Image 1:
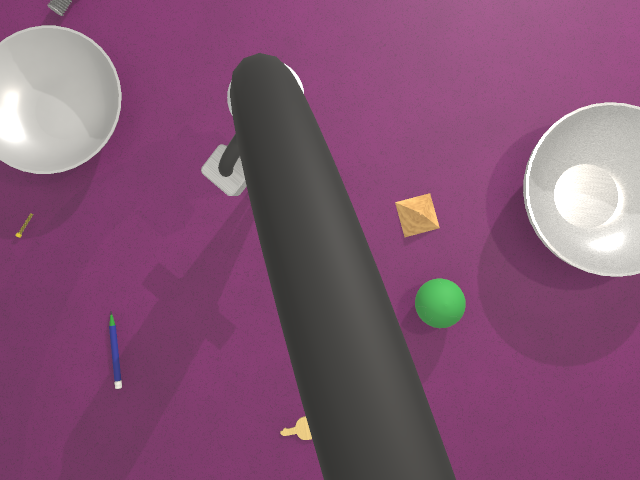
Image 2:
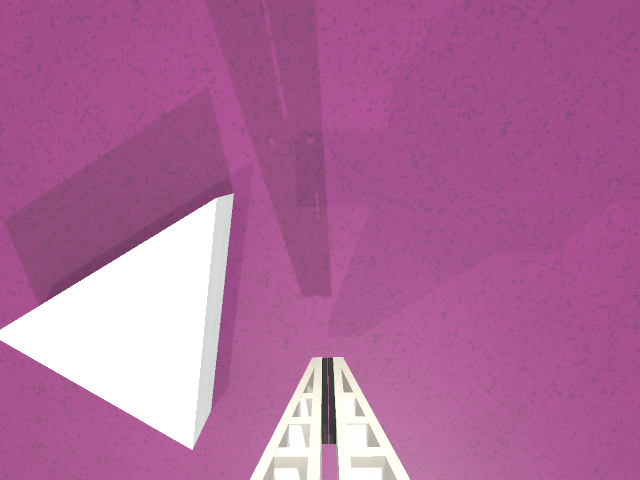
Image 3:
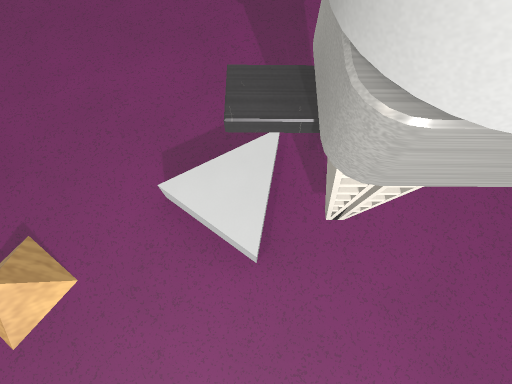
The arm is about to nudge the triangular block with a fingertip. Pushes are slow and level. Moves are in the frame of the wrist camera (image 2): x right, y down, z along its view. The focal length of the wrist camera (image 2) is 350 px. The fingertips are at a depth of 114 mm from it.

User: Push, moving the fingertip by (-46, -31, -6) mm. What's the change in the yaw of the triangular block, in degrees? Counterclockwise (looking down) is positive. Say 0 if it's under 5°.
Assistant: 25

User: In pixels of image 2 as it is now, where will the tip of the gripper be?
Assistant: (178, 273)

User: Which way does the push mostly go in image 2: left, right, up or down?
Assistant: left

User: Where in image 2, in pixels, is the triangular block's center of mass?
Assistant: (147, 320)

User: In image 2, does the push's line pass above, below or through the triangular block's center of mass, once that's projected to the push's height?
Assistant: Above it
